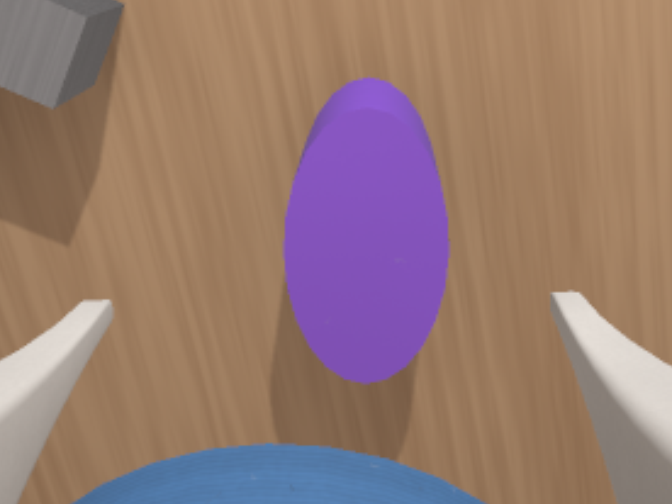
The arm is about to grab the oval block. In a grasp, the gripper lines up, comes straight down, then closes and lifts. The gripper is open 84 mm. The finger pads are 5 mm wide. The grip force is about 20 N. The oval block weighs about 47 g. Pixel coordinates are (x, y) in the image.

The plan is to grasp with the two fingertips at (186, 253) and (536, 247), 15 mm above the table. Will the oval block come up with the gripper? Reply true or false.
true
